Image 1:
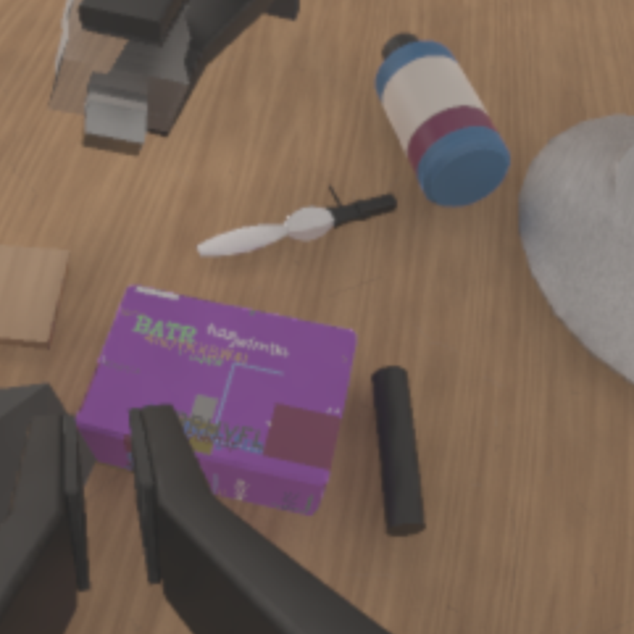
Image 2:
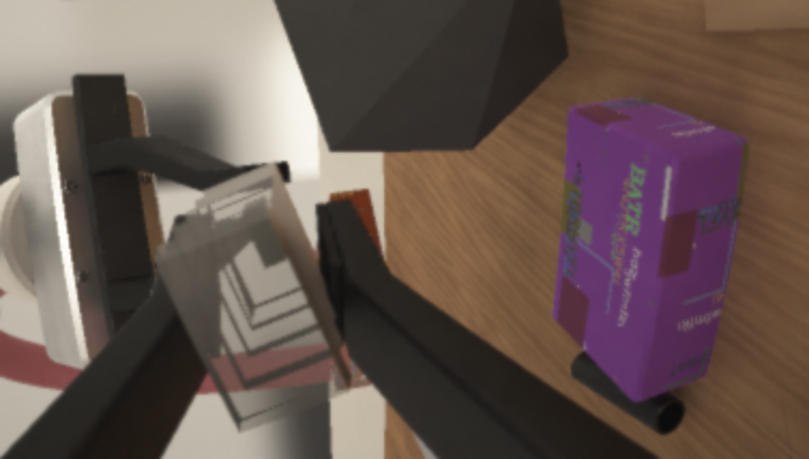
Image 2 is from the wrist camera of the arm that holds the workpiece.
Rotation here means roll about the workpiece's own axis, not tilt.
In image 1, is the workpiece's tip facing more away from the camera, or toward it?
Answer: toward
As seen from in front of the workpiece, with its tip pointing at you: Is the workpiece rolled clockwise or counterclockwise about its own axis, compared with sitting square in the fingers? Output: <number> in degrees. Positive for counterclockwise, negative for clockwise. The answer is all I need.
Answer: -18
